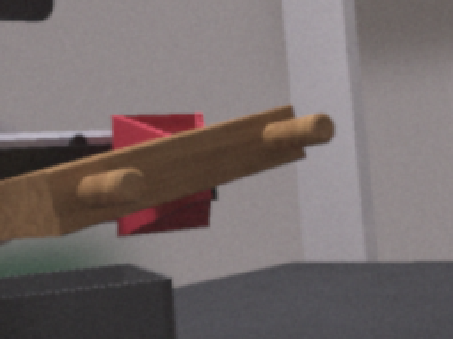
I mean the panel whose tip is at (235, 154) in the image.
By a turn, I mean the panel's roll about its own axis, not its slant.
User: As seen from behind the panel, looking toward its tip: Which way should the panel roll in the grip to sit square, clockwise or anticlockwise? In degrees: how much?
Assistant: Anticlockwise, 11.5 degrees
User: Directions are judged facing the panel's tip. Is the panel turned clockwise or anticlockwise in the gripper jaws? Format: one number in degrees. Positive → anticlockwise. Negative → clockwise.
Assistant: 11.5
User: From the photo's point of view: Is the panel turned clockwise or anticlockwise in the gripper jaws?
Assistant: Anticlockwise
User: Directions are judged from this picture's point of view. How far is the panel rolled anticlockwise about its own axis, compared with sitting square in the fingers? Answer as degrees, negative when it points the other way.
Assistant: 11.5
